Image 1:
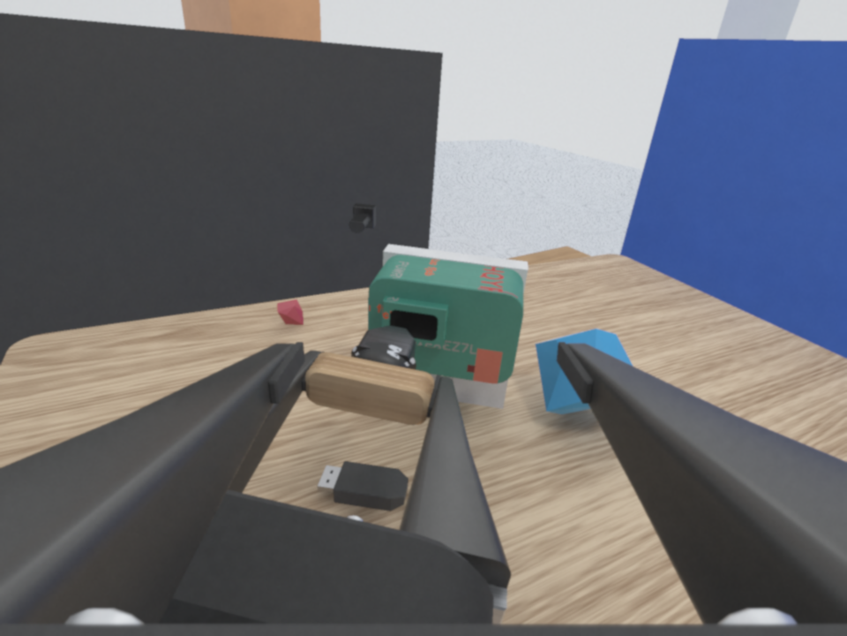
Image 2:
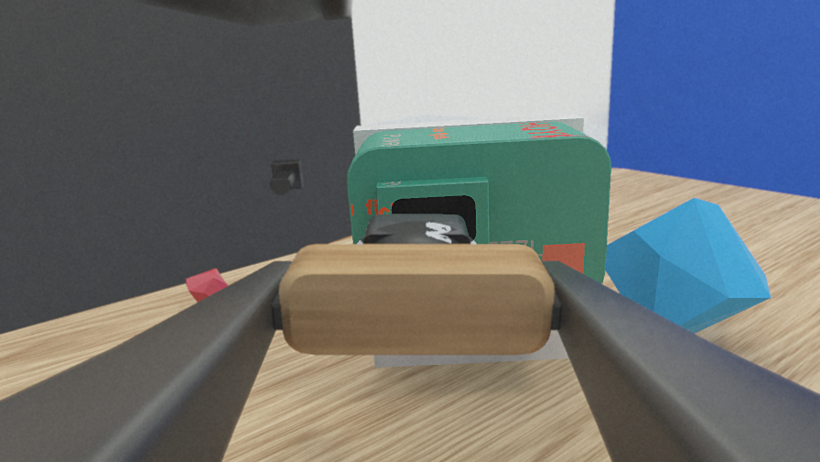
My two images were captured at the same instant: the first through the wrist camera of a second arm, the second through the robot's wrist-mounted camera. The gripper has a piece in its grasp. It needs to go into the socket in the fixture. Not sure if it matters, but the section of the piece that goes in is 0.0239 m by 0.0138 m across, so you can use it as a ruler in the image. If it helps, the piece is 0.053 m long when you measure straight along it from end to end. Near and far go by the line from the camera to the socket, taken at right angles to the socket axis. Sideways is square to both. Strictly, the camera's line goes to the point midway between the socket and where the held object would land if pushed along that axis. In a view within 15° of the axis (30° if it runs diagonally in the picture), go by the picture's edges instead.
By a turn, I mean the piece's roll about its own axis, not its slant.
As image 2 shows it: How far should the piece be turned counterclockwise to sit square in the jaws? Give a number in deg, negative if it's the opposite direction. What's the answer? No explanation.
0
